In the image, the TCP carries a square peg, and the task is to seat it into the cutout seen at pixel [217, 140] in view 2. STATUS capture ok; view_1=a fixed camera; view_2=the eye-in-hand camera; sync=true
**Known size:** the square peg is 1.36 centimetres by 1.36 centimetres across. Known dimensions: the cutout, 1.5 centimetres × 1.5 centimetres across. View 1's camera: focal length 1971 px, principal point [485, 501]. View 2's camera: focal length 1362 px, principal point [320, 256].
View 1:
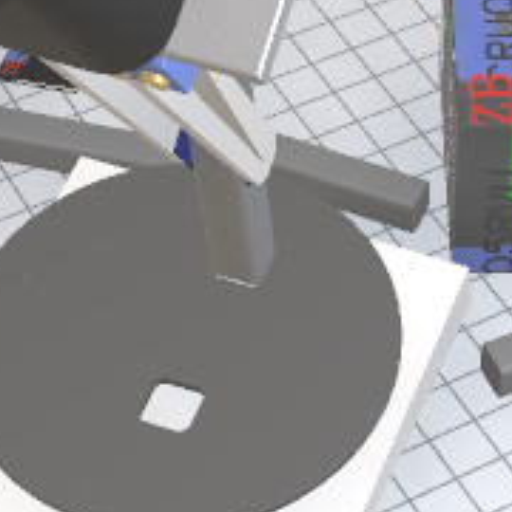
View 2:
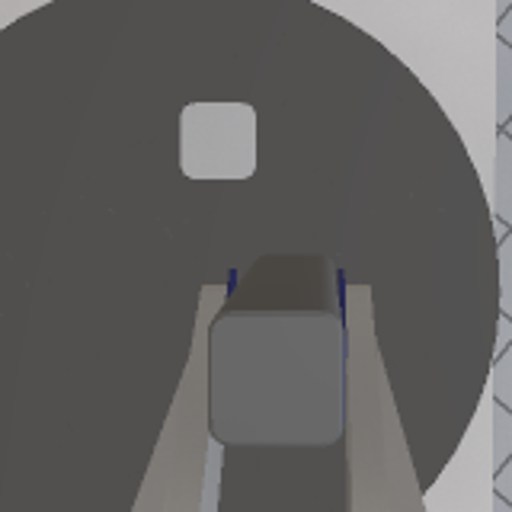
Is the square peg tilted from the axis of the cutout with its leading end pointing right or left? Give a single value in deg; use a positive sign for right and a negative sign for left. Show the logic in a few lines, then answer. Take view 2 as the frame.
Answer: Leading end at [293, 295]
50 mm back along its center line: [286, 329]
If it were straight, that would be at [287, 329]
The difference has a component of 0.9 px left
At about 7.65 px/mm, that's 0.9 / 7.65 = 0.1 mm
Its back end leans asin(0.1 / 50) = 0° that way
=> 0
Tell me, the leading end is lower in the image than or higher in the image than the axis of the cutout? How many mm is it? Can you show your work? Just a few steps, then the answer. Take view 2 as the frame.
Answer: Leading end at [293, 295], cutout at [217, 140]
Gap along the axis ≈ 40.9 mm
Pushed straight in, it lands at [297, 276]
Its miss has a component of 135.8 px down in the image
Scale that way ≈ 5.08 px/mm
Offset = 135.8 / 5.08 = 26.7 mm
=> 26.7 mm lower
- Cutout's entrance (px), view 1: [243, 261]
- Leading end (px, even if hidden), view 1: [244, 261]
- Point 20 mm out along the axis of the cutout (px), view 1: [236, 218]
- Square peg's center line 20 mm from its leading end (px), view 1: [236, 214]
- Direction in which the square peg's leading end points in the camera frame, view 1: [-0.01, 0.49, 0.87]
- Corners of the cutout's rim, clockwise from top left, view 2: [179, 102], [255, 102], [255, 179], [179, 179]
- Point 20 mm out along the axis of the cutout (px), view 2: [209, 138]
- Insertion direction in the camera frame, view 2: [0.00, -0.06, 1.00]
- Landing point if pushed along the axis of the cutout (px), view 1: [258, 348]
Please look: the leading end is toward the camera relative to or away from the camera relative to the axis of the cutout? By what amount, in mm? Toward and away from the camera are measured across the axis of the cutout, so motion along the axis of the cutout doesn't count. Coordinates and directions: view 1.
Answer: 30.9 mm toward
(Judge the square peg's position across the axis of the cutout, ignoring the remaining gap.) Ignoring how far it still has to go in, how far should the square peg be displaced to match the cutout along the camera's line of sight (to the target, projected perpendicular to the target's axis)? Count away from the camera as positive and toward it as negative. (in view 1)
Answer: +30.9 mm
